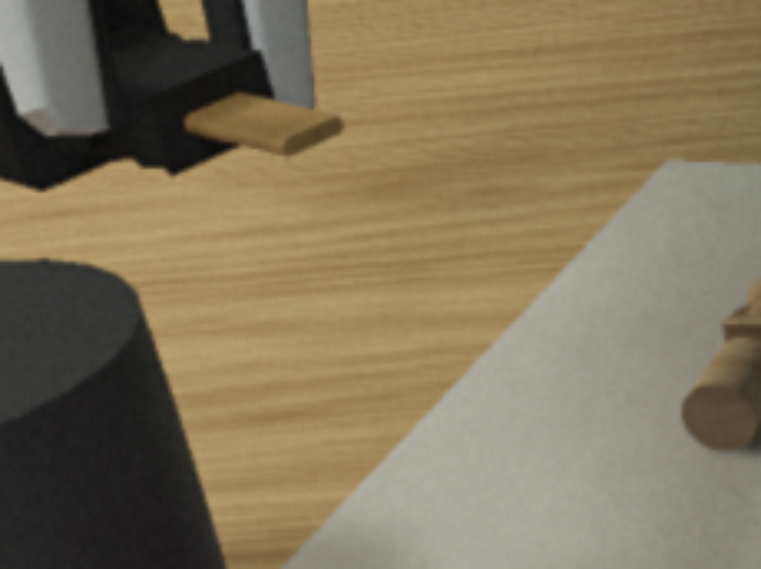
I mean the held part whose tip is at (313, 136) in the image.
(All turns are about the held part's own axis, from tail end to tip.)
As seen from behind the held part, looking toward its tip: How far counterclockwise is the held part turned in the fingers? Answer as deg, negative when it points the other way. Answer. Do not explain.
-19.5

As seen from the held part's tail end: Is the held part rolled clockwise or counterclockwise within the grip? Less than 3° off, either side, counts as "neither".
Clockwise

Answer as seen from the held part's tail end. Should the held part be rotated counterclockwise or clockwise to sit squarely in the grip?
Counterclockwise

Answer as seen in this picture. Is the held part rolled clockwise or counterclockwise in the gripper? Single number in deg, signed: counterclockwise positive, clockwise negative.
19.5

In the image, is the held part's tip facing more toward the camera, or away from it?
Toward
